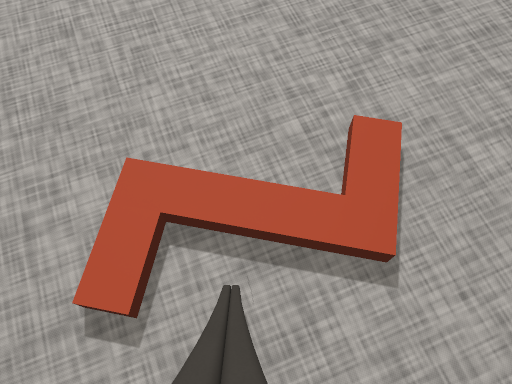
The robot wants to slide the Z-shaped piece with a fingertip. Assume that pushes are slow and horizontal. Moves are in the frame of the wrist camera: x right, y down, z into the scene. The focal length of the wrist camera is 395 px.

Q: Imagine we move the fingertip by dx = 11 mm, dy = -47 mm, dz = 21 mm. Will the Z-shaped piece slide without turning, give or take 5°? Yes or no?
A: Yes

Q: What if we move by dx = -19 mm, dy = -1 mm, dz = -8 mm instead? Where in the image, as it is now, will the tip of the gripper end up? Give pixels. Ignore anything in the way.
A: [182, 304]

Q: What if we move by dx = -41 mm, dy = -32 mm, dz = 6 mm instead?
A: [139, 225]

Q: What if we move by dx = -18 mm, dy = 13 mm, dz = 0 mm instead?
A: [190, 332]
